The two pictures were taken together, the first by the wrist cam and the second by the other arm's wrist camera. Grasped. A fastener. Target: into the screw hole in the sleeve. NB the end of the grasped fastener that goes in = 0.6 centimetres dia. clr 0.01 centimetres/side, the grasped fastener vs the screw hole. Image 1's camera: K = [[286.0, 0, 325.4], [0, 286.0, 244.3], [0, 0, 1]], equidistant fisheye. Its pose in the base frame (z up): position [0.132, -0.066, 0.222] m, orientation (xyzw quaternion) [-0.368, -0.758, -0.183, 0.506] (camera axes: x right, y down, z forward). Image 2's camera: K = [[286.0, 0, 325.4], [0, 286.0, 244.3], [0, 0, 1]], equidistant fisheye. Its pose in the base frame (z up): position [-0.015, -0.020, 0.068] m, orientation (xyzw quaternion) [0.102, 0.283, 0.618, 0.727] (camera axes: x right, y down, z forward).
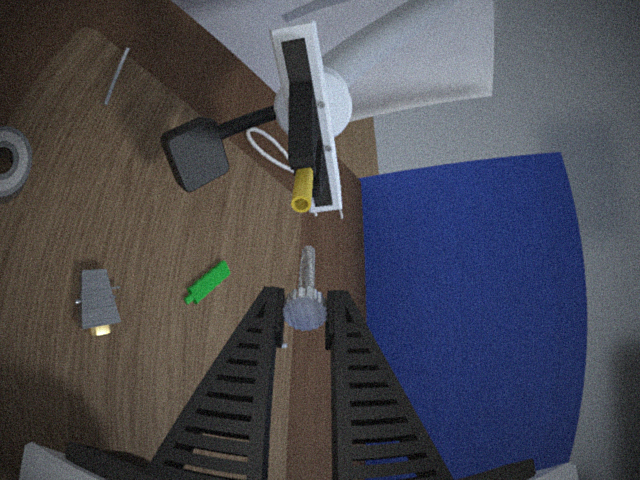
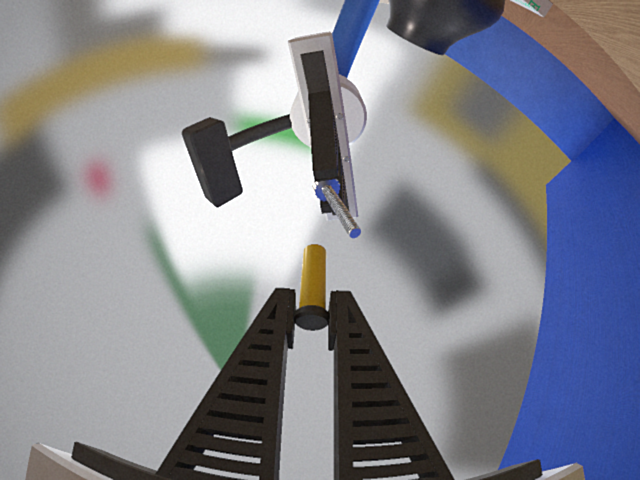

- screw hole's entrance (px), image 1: [301, 204]
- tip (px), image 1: [308, 251]
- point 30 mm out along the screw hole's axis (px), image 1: [296, 253]
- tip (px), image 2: [355, 233]
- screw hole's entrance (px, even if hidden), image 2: [314, 252]
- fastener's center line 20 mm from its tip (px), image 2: [339, 208]
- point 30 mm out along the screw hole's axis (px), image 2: [317, 206]
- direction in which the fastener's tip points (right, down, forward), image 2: [0.30, 0.63, -0.71]
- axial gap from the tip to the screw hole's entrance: 12.8 mm
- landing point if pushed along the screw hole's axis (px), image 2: [357, 255]
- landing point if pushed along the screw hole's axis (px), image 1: [309, 232]
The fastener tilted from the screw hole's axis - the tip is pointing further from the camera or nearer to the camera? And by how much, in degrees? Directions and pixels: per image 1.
18° further
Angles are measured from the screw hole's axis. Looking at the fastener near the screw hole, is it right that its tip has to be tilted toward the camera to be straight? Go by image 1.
Yes
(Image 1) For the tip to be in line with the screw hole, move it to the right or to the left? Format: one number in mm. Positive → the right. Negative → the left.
-4.7
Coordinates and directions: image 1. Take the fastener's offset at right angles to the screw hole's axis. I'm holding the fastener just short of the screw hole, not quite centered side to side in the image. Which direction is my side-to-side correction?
Leftward.
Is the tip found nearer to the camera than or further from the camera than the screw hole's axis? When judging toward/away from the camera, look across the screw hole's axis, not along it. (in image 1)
further
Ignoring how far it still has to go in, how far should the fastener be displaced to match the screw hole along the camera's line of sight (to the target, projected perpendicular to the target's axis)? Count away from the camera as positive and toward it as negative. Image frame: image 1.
-16.1 mm
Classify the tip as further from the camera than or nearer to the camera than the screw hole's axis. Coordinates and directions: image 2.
further
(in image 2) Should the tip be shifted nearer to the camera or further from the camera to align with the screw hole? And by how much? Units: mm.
2.4 mm nearer
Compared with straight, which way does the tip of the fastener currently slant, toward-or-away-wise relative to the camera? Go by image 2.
Toward the camera
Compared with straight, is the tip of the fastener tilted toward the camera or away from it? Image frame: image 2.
The tip is tilted 2° toward the camera.
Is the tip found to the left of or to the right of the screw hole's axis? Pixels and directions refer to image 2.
right
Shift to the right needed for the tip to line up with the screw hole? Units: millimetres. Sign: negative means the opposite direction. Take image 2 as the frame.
-16.6
